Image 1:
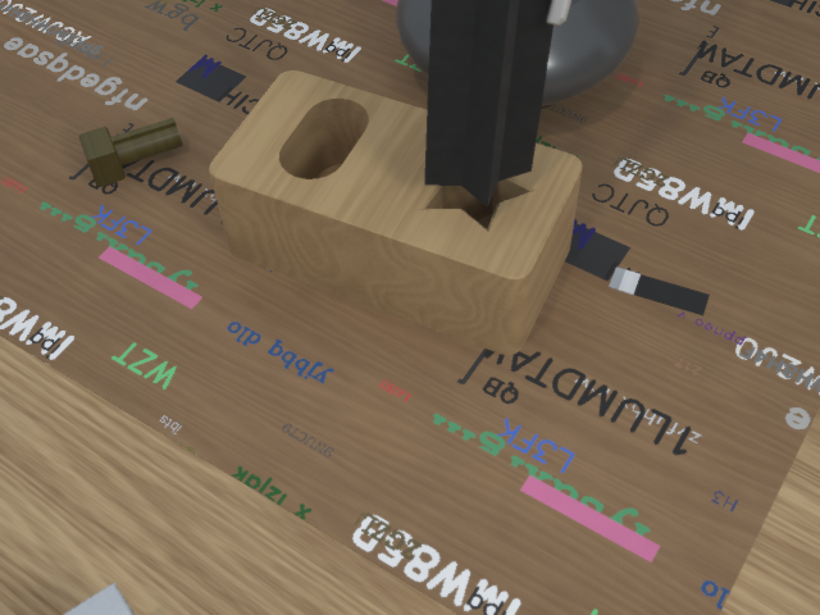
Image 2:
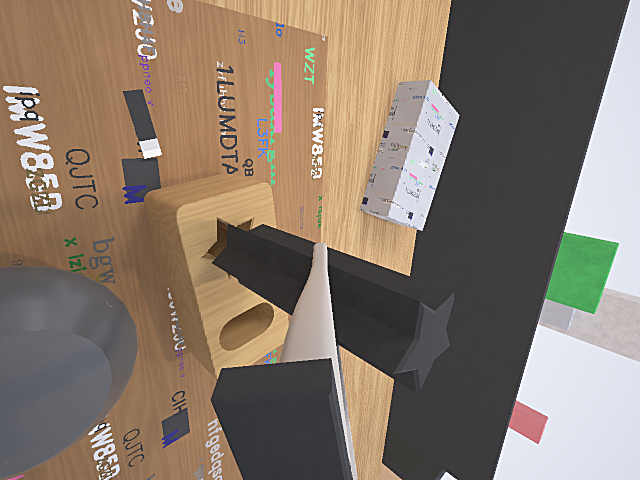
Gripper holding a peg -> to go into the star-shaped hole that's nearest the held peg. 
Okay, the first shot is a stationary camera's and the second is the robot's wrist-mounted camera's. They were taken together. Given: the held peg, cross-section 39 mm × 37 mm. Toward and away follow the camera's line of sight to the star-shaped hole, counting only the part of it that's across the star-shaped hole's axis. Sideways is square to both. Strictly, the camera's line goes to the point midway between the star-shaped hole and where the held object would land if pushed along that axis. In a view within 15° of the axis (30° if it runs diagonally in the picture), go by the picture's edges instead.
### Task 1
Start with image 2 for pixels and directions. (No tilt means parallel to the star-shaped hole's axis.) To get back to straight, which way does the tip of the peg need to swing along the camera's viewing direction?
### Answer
Toward the camera
